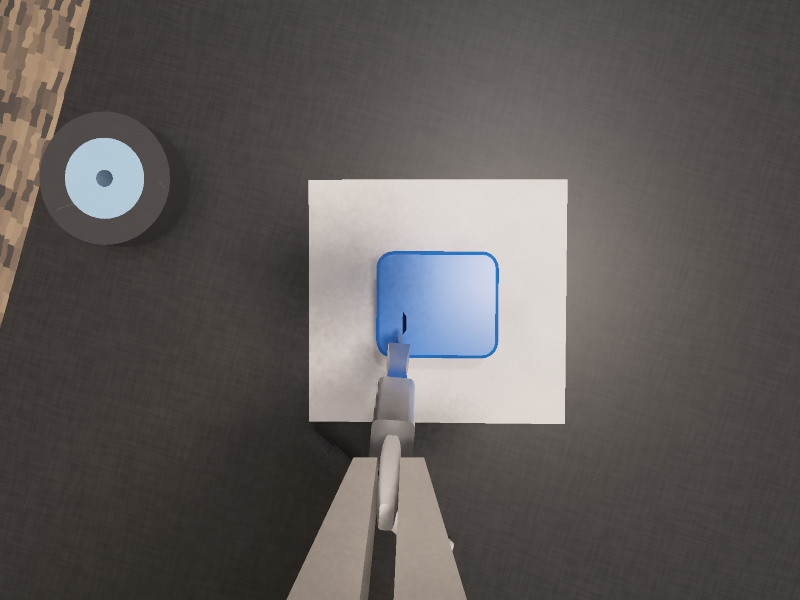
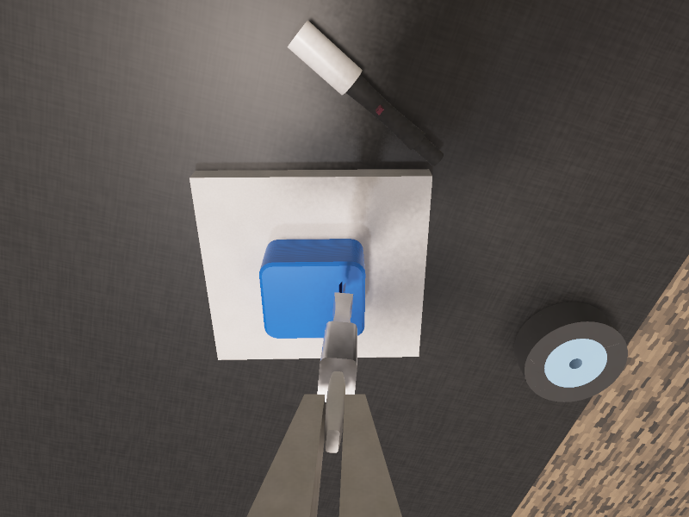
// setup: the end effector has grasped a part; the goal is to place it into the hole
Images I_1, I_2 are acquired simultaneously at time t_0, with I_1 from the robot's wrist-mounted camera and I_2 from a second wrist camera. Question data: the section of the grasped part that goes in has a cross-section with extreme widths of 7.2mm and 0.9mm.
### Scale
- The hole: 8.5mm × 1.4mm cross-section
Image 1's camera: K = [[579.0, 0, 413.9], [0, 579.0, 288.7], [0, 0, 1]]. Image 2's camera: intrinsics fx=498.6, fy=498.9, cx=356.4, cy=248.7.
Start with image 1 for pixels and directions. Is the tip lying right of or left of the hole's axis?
Left

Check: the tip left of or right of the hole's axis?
Left

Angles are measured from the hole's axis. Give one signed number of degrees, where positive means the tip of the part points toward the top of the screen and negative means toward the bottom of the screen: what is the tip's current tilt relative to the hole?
13

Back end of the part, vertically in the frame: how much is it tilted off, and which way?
13°, down

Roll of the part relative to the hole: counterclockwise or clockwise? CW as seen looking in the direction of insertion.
Clockwise

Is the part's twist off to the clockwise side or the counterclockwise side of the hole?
clockwise

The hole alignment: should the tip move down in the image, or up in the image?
Up

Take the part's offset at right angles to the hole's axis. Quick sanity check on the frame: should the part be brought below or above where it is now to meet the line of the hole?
Above

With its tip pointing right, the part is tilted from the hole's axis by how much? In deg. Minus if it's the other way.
-2
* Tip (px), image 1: [399, 340]
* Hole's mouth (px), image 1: [404, 323]
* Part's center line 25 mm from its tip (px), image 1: [397, 367]
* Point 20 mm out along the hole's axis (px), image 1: [401, 328]
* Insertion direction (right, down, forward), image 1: [0.03, -0.03, 1.00]
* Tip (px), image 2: [344, 290]
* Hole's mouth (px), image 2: [340, 289]
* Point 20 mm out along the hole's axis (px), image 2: [340, 317]
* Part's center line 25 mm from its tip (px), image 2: [342, 314]
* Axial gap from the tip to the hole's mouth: 0.009 m
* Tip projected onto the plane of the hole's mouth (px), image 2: [343, 279]
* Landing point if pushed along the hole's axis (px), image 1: [400, 337]
